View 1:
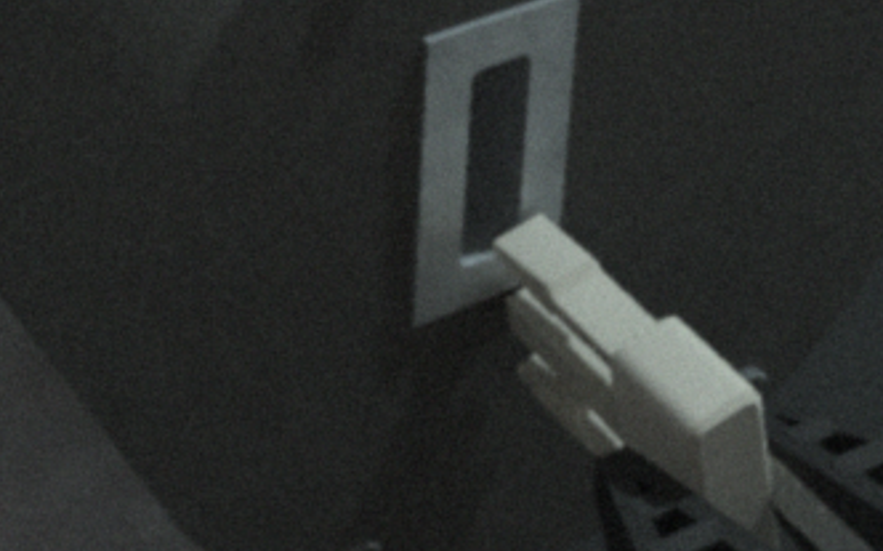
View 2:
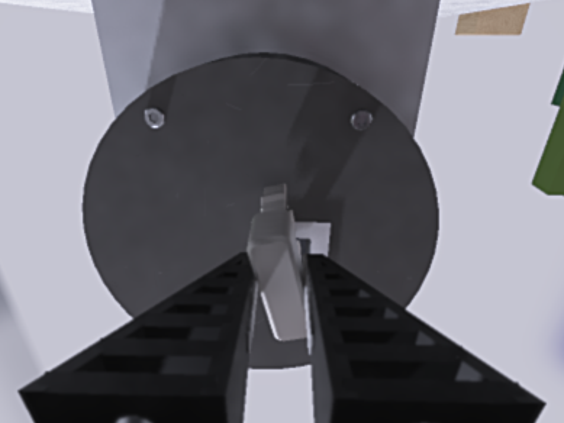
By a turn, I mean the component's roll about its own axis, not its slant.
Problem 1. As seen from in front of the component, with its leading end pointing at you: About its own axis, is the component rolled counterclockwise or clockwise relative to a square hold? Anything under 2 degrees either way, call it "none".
Clockwise
